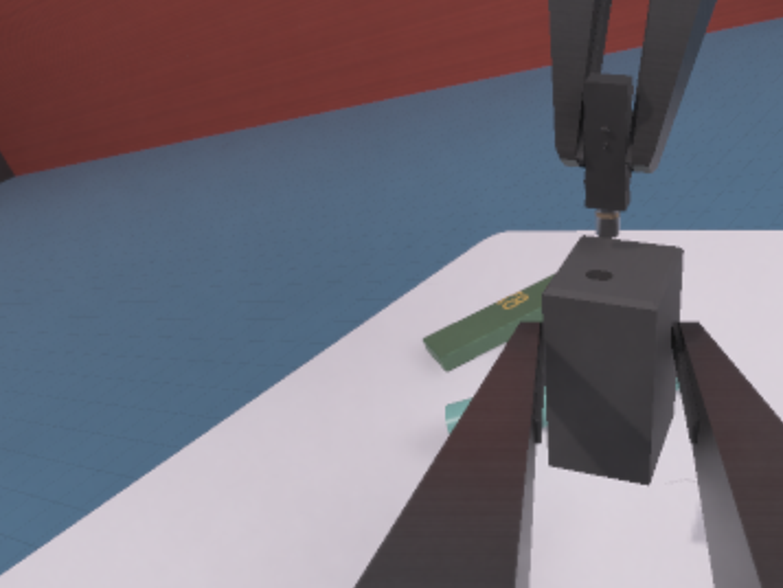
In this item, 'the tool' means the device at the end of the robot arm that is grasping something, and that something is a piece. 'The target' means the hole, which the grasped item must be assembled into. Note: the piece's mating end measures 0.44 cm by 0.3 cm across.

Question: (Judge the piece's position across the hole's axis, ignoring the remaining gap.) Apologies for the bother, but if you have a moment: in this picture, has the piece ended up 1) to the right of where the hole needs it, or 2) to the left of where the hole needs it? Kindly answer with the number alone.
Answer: 1

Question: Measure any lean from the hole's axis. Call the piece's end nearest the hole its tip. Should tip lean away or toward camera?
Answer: toward

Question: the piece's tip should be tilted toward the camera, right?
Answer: yes

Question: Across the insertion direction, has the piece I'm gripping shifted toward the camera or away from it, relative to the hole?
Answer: It has shifted away from the camera.

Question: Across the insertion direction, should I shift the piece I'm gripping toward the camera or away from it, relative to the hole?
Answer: I should shift it toward the camera.

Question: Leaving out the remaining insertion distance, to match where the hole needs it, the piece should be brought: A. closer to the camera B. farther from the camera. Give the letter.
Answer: A
